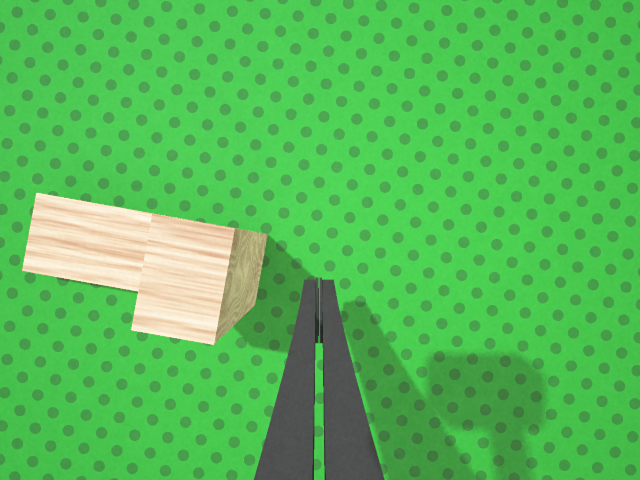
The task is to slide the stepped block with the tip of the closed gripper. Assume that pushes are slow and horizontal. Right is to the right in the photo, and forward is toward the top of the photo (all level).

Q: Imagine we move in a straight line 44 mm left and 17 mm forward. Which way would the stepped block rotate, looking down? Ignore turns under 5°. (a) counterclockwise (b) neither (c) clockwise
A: a

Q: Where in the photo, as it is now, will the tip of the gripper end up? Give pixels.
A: (199, 241)

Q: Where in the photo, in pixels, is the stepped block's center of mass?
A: (173, 259)

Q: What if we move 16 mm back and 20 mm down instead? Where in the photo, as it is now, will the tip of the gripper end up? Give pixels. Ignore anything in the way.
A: (319, 321)

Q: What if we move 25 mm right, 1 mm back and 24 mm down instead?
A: (377, 282)

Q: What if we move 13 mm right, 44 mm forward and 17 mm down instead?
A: (349, 176)

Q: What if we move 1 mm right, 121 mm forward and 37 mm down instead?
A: (321, 19)

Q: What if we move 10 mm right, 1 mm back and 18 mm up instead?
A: (351, 299)
